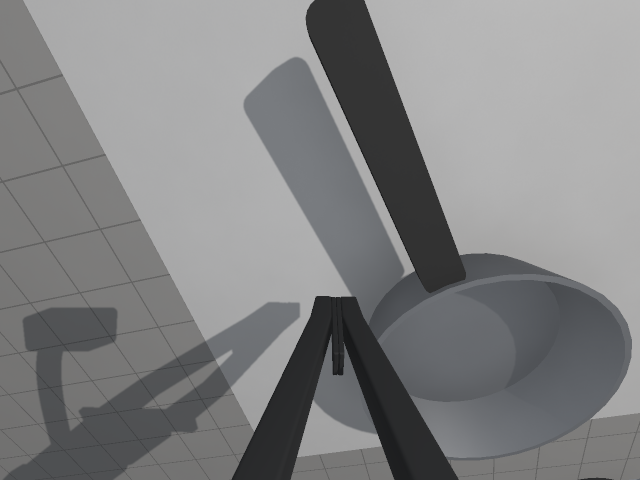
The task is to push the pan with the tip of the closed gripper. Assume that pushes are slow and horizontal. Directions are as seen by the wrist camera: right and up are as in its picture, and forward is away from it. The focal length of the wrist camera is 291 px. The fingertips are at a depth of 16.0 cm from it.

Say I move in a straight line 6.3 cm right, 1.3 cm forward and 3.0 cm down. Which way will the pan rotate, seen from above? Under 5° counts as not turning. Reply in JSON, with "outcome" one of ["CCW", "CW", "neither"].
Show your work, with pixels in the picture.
The push goes from (335, 306) to (440, 351).
In the picture, it goes mostly right.
The center of mass is at (464, 340). Projected to the push's height, it's at (480, 367).
The push's line passes through the center of mass.
Pushing right, through the center of mass, slides it with almost no turn.
Answer: {"outcome": "neither"}
